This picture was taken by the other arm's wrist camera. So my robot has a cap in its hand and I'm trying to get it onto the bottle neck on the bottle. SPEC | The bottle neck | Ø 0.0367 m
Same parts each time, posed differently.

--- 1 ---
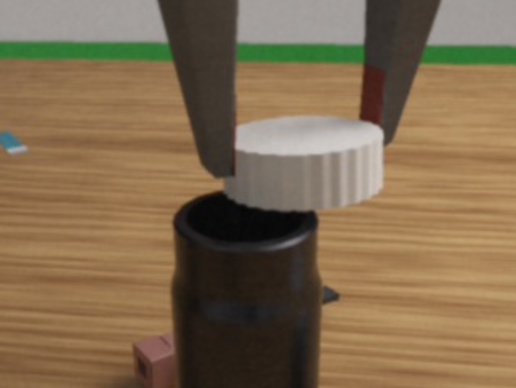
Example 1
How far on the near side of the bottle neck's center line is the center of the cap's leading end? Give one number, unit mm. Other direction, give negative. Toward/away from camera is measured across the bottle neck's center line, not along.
-12.9
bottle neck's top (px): [245, 215]
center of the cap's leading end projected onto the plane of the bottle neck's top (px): [301, 195]

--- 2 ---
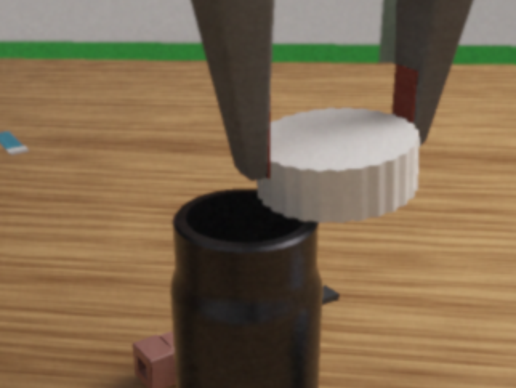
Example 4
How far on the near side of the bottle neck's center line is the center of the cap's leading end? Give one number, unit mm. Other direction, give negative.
-13.7
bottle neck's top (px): [245, 215]
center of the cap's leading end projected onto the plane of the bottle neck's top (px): [335, 195]

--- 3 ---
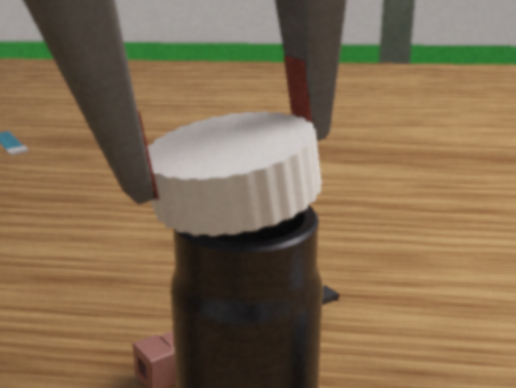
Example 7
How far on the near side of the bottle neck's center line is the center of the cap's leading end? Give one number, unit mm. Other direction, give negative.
1.3
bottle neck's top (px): [245, 215]
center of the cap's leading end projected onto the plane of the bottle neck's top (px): [237, 217]

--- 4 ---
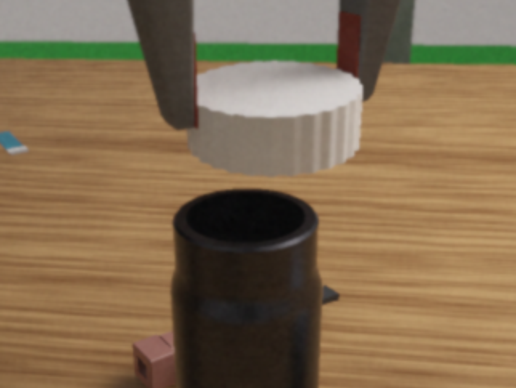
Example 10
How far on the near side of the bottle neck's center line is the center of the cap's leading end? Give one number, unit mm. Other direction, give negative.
-2.9
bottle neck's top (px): [245, 215]
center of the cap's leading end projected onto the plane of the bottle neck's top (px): [272, 210]

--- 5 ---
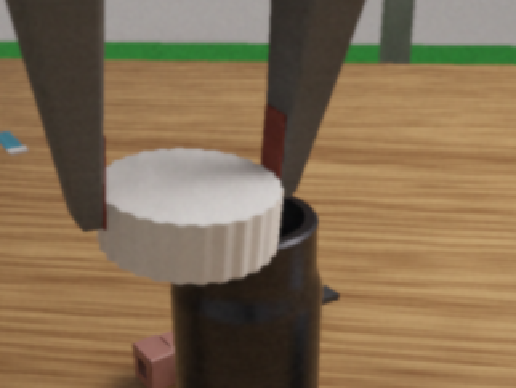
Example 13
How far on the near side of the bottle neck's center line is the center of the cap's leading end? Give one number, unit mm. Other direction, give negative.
14.9
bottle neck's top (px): [245, 215]
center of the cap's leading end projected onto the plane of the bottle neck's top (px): [188, 244]

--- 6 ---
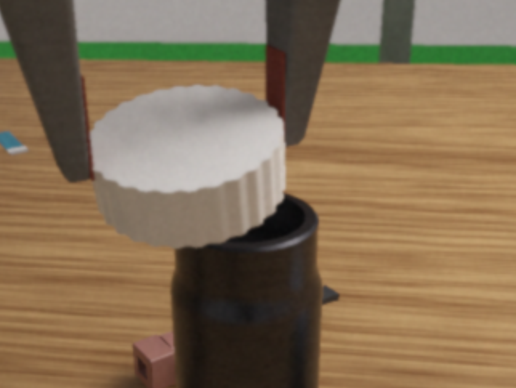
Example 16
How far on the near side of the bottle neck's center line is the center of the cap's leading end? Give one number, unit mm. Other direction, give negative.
17.8
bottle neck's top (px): [245, 215]
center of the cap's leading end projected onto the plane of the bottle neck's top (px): [193, 249]
